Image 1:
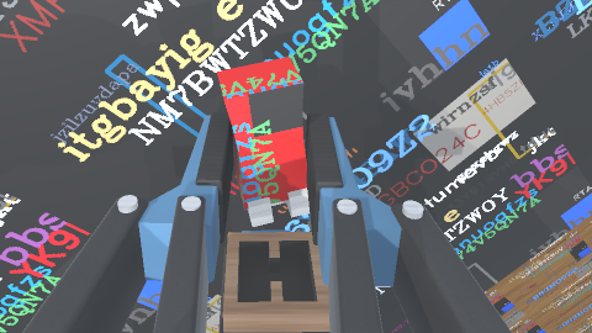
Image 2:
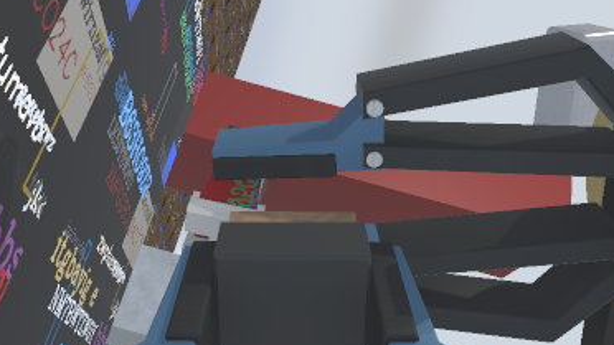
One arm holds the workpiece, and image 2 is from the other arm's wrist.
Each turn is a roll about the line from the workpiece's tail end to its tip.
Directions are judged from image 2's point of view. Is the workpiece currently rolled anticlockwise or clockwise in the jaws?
clockwise

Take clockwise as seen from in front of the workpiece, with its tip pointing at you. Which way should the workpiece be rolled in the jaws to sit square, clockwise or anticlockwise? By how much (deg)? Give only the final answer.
anticlockwise, 13°

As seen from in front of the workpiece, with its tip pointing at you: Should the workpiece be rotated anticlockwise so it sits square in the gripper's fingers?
yes

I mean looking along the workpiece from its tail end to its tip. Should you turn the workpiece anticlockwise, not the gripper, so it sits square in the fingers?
no
